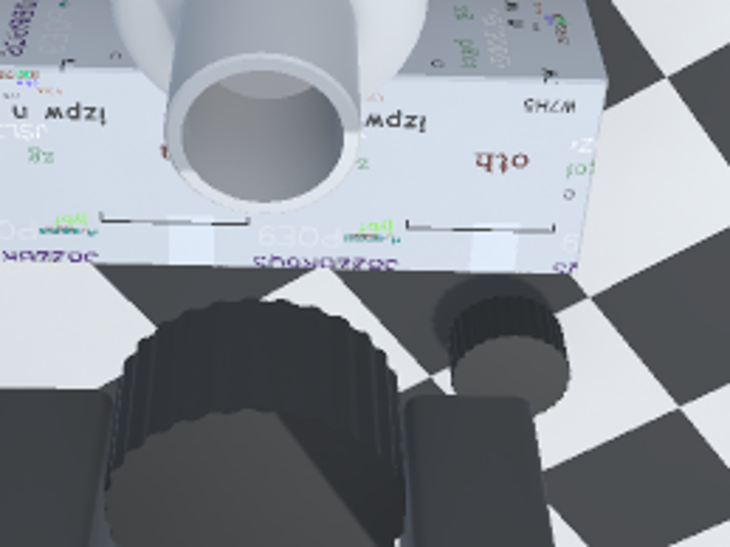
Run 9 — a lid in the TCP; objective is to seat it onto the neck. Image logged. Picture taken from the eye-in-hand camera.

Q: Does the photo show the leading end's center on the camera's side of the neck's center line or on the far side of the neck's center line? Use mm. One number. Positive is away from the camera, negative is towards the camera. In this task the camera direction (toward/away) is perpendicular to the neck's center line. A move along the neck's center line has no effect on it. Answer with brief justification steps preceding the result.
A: Leading end at (258, 399), neck at (262, 138)
Gap along the axis ≈ 25.3 mm
Pushed straight on, it lands at (265, 218)
Its miss has a component of 79.9 px away from the camera
Scale that way ≈ 7.98 px/mm
Offset = 79.9 / 7.98 = 10.0 mm
Final answer: 10.0
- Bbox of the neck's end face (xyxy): [163, 55, 361, 216]
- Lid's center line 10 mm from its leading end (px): (256, 492)
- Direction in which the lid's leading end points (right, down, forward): [0.00, -0.59, 0.81]
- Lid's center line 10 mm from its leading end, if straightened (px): (255, 488)
